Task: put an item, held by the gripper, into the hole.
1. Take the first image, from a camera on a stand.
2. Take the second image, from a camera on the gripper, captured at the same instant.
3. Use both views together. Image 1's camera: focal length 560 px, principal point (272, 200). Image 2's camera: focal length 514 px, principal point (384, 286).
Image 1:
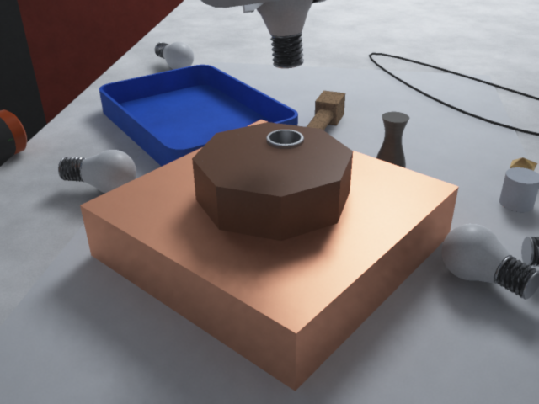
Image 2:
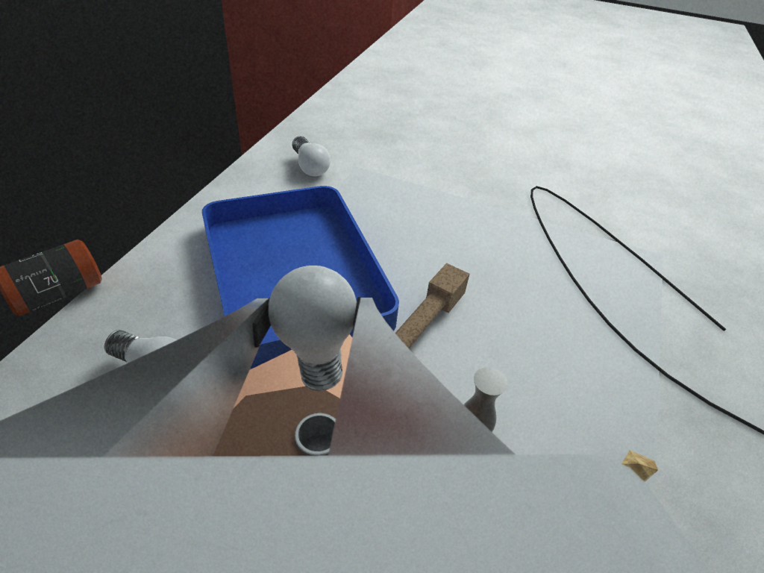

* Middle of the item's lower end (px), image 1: (288, 63)
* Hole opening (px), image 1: (285, 137)
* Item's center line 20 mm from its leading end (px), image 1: (285, 25)
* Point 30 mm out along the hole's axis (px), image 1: (285, 86)
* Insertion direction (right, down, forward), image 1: [0.01, 0.85, 0.53]
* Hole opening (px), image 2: (318, 433)
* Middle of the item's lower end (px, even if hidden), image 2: (321, 375)
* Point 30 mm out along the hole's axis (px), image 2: (317, 394)
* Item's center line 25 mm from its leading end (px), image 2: (316, 331)
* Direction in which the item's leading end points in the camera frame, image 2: [0.00, 0.75, 0.66]
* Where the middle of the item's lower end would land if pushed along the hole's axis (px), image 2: (323, 430)
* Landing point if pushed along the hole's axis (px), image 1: (287, 135)
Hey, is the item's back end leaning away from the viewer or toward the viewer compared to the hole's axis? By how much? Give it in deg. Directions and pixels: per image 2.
Away, 3 degrees
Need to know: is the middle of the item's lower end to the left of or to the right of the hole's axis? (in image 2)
Right
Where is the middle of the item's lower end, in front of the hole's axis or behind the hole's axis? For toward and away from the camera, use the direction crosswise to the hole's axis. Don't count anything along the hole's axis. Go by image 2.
Behind
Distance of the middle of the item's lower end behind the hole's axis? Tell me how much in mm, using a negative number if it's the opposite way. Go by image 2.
0.9
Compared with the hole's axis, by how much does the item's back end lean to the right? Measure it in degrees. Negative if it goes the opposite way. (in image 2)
-4
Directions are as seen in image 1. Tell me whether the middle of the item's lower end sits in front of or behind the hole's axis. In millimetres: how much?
Behind, 1.6 mm
